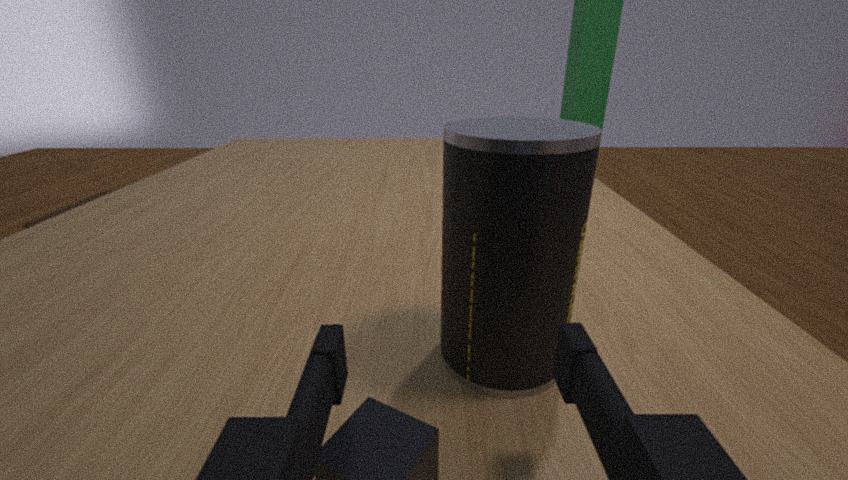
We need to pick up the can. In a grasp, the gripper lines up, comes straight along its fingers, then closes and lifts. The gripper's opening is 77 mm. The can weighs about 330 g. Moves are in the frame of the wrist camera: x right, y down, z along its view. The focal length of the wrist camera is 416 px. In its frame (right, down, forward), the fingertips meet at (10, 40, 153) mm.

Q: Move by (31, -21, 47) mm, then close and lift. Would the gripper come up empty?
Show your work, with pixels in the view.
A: Open fingertips: (429, 280) and (589, 279)
Their height above the table: 51 mm
Way in: clear.
The fingers overlap it by 24 mm from their tips.
Width at the pads: 62 mm
Once gripped, the pads press on it about 15° from head-on.
Weight: about 330 g
Center of mass: (509, 253)
The pads can hold that.
Answer: No

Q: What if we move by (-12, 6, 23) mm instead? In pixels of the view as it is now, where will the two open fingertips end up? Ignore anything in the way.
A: (327, 350) and (509, 349)

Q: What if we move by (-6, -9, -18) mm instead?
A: (316, 336) and (553, 334)

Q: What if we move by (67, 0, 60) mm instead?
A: (497, 319) and (647, 318)

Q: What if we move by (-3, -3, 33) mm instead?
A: (354, 323) and (526, 322)
